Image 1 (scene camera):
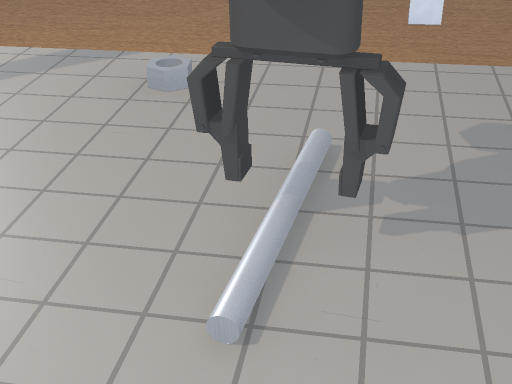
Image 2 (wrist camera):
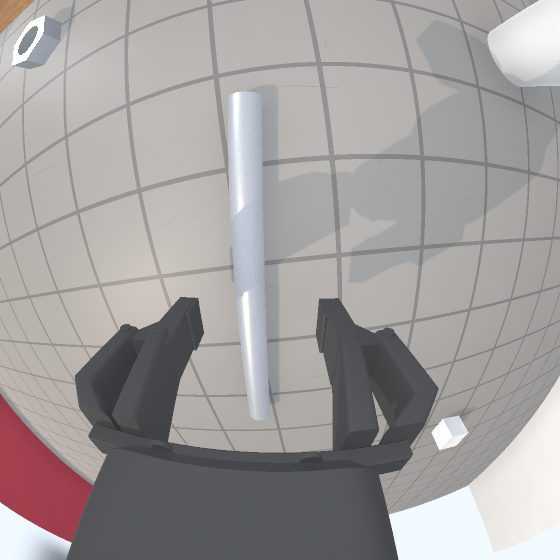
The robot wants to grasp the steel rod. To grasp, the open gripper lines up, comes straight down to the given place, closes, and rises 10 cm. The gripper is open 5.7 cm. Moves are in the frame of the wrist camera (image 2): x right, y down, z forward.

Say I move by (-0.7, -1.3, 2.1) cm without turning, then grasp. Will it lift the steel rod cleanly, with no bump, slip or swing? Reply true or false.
true
